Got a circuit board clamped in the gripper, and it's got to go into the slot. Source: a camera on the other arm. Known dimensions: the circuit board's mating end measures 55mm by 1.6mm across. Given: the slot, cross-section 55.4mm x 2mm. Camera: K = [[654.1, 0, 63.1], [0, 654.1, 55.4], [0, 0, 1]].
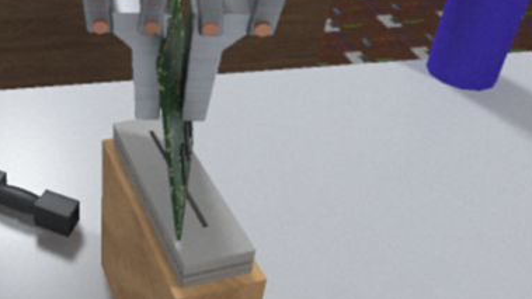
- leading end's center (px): (185, 186)
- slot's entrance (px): (175, 174)
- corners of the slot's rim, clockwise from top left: (149, 131), (153, 130), (208, 225), (202, 226)
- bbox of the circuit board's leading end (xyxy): [176, 142, 193, 239]
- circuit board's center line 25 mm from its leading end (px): (180, 131)
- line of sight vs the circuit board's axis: 50°
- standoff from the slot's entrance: 2.2 mm
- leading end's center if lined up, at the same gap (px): (176, 170)
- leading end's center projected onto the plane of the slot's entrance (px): (185, 191)
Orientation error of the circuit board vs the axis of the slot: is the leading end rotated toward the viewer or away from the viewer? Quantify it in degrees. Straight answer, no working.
2° toward
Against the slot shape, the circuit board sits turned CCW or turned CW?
CW
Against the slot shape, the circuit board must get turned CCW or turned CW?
CCW
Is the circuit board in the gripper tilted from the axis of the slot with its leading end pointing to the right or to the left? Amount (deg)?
9° right
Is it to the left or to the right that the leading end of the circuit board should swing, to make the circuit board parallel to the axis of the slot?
left
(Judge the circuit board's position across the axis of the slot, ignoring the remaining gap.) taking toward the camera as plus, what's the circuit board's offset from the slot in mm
+8.4 mm
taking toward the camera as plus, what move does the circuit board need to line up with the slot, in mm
-8.4 mm
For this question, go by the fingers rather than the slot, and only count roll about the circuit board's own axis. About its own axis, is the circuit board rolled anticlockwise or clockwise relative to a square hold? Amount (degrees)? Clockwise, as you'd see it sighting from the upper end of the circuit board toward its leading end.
10° clockwise
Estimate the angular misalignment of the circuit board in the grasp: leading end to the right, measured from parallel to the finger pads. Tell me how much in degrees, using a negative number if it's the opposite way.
8
